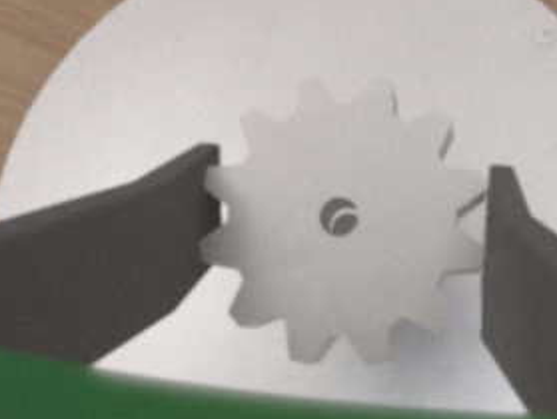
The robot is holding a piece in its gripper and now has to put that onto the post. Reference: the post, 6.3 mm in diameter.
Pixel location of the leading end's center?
[348, 226]
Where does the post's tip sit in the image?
[348, 229]
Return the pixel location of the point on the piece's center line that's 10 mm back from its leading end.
[339, 217]
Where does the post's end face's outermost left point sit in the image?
[331, 229]
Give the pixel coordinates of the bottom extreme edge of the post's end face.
[347, 246]
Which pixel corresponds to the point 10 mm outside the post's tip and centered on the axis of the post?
[339, 221]
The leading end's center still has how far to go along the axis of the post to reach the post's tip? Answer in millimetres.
Unclear from nearly end-on: about 3 to 19 mm. A side view would help.
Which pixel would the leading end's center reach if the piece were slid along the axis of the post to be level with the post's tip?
[353, 231]
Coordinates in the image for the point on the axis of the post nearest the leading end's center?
[343, 225]
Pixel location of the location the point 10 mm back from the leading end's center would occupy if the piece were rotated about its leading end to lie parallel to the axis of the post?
[339, 217]
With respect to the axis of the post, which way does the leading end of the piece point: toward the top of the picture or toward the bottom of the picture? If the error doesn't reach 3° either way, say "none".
none
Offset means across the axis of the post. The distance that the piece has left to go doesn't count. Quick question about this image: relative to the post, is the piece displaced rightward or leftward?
It's displaced rightward.
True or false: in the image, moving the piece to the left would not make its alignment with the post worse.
True
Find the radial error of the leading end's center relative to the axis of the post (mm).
1.0
